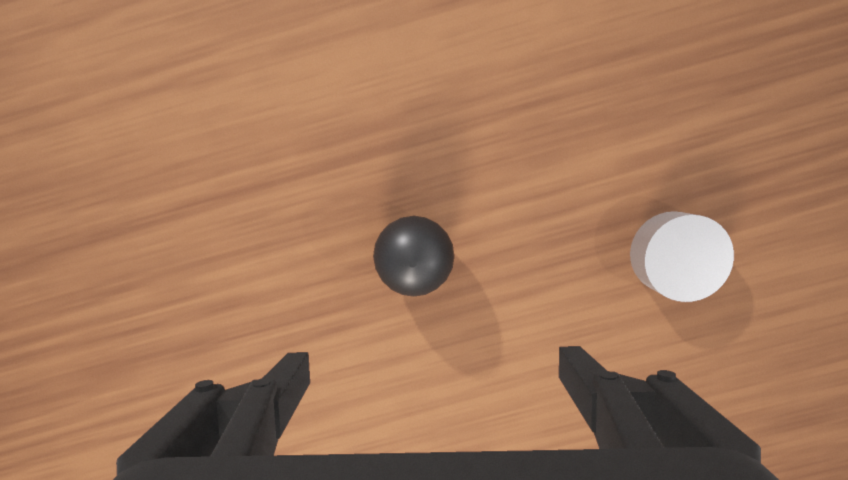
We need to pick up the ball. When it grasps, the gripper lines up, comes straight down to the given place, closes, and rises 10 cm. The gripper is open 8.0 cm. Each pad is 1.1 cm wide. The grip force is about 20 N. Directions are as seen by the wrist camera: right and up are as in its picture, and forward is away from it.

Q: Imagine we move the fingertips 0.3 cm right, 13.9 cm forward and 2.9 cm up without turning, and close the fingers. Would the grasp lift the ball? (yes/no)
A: yes

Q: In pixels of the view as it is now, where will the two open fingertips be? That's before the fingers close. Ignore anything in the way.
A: (366, 261) and (502, 258)

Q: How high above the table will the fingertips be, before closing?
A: 3.0 cm

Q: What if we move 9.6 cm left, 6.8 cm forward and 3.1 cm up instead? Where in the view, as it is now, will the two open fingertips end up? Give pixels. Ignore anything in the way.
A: (131, 262) and (307, 258)
